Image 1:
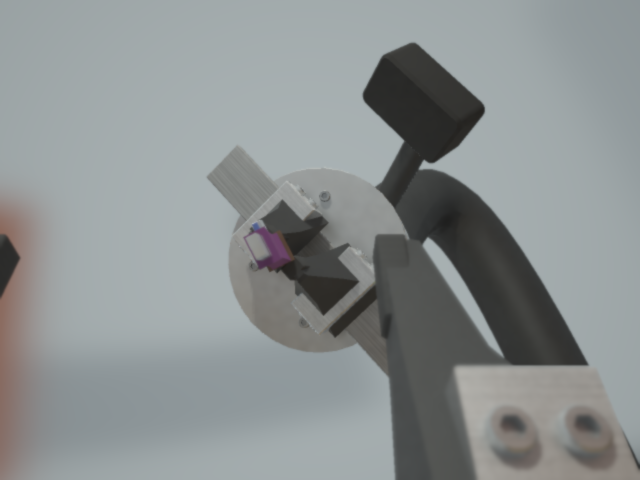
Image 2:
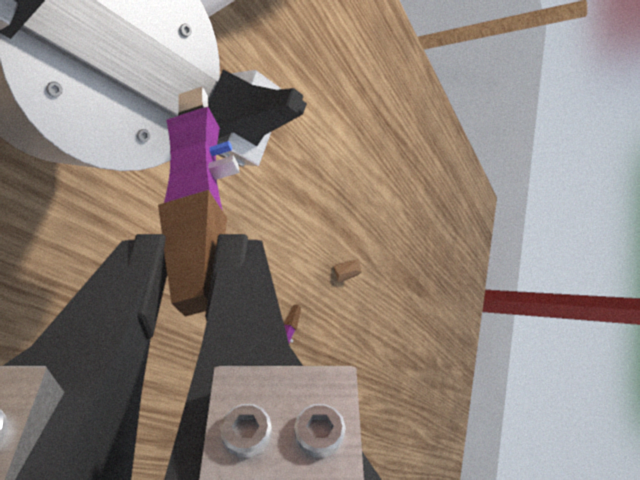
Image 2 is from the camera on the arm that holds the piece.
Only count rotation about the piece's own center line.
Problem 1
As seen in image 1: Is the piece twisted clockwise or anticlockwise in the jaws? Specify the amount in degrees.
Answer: Clockwise, 16°

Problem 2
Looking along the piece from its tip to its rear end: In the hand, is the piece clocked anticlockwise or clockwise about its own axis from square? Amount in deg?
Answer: Clockwise, 16°

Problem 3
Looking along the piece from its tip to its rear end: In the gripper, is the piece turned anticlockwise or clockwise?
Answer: Clockwise

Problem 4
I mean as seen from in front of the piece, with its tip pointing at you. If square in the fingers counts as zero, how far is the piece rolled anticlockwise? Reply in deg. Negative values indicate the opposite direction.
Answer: -16
